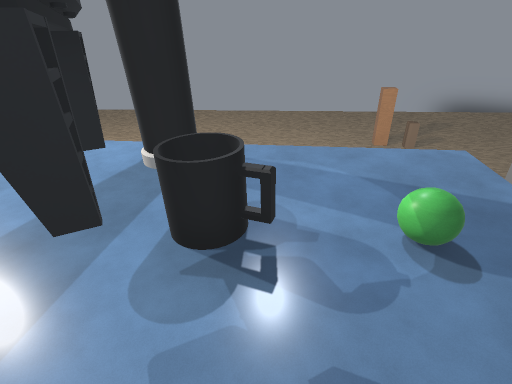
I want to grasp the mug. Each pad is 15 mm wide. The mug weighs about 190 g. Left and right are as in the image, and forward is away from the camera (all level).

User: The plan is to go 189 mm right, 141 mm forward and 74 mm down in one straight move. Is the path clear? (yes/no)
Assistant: no
